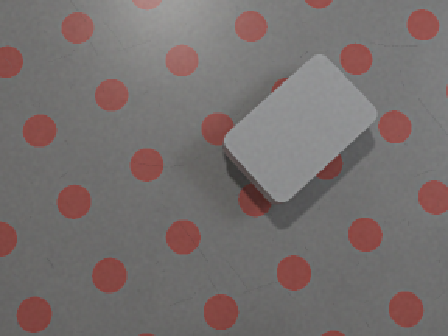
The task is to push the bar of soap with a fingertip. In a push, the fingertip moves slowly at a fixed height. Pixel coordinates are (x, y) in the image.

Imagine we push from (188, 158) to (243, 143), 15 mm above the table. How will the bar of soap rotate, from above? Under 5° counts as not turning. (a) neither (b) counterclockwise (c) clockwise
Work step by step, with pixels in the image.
In the image, it goes mostly right.
The center of mass is at (297, 130).
The push's line passes through the center of mass.
Pushing right, through the center of mass, slides it with almost no turn.
Answer: a
